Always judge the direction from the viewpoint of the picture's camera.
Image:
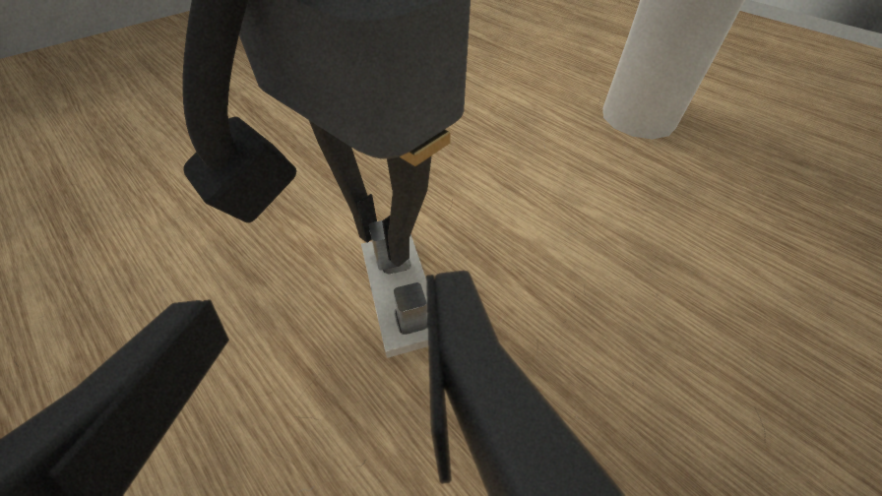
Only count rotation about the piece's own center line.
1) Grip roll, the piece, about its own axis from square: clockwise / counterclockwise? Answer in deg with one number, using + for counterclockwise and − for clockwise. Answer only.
-31

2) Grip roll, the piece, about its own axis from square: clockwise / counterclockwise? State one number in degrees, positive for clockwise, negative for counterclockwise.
31
